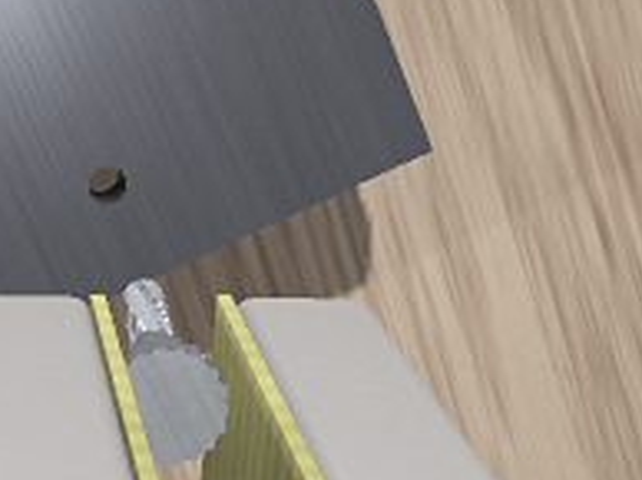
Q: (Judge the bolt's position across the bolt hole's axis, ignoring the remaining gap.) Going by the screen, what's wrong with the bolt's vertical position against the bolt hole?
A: It's low
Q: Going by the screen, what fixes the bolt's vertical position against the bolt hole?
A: Bring it higher
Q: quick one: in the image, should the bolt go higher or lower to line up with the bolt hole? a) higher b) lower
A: a
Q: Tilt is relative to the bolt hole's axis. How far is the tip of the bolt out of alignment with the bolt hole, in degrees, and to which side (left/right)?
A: 5 degrees, right
